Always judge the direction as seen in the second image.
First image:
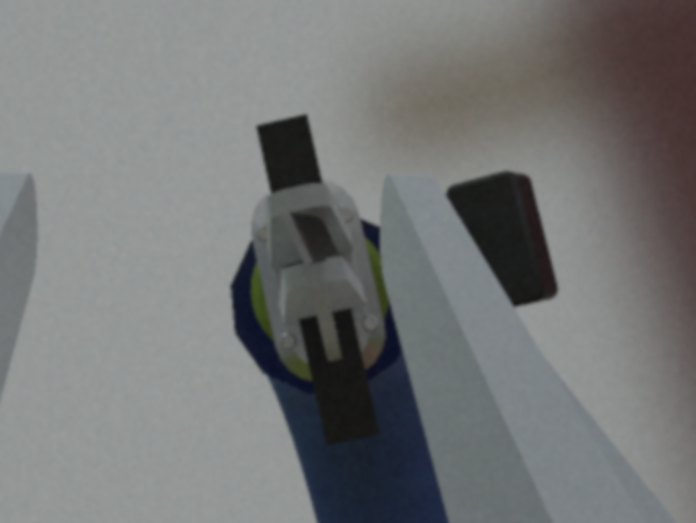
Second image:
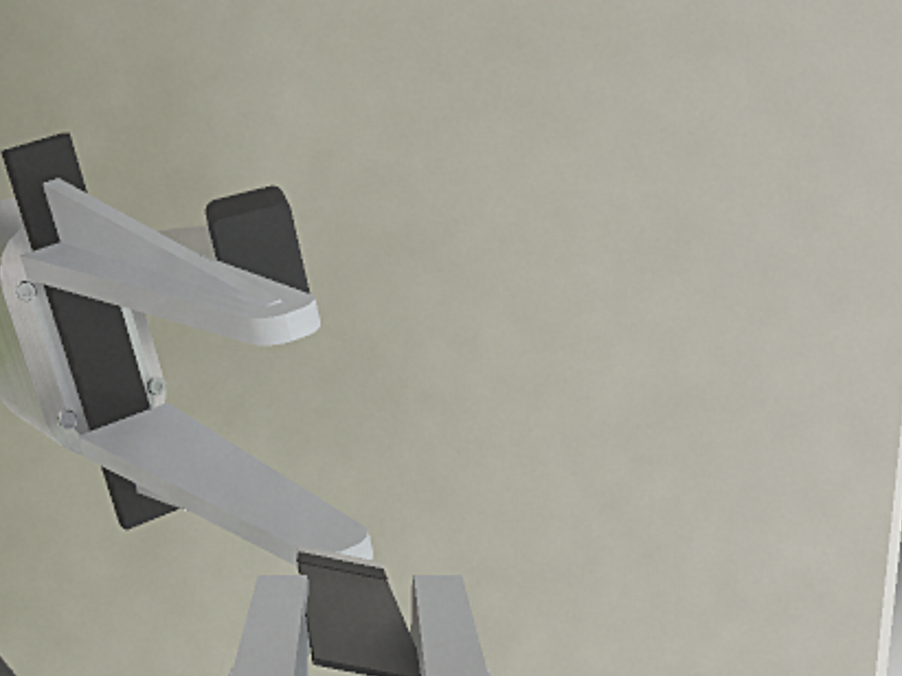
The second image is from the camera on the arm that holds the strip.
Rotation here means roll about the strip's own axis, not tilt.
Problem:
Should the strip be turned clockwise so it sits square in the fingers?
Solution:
no
